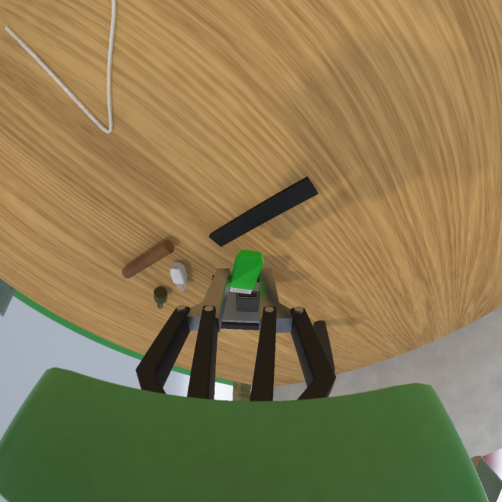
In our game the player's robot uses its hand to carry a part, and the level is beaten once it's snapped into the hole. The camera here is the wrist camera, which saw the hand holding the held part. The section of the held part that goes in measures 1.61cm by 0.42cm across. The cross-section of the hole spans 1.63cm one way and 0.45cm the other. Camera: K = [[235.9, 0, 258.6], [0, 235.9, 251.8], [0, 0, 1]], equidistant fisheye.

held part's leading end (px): (240, 290)
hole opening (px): (247, 295)
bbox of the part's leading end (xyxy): [229, 287, 250, 294]
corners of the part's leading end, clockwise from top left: (230, 287), (250, 289), (250, 294), (229, 291)
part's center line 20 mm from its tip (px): (244, 275)
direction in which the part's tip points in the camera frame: [-0.22, 0.66, 0.72]
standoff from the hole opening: 2.0 cm
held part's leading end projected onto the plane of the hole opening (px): (240, 303)

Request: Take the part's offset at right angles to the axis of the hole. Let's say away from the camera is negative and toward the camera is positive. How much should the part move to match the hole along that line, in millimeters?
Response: -9 mm

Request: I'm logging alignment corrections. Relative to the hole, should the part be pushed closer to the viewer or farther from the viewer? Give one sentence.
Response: It should be pushed farther from the viewer.

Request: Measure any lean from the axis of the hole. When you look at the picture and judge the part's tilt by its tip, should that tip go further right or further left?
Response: The tip should go further right.

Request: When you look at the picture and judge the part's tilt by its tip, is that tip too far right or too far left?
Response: The tip is too far left.

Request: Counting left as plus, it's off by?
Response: 6 mm

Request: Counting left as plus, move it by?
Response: -6 mm
